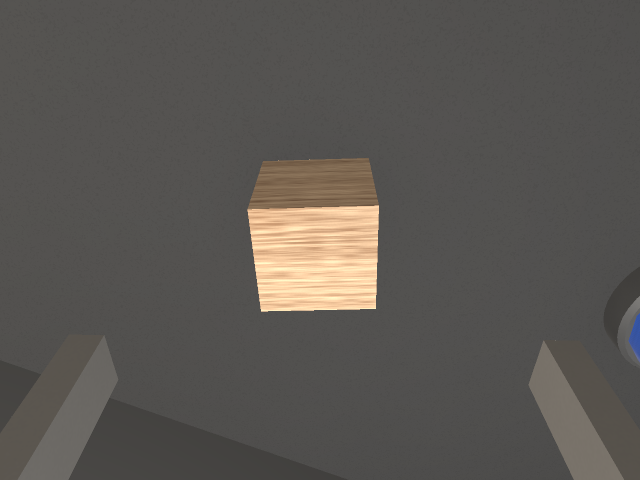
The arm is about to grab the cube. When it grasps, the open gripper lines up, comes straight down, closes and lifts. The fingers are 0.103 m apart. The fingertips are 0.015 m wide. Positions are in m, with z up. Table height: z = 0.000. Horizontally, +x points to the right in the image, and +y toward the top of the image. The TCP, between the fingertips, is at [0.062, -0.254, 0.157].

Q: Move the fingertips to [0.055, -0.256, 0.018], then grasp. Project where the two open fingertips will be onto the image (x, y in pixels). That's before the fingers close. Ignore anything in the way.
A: [209, 159] and [414, 161]

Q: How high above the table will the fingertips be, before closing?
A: 0.018 m

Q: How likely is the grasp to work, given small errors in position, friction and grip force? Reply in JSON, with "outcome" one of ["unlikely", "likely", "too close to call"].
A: {"outcome": "too close to call"}
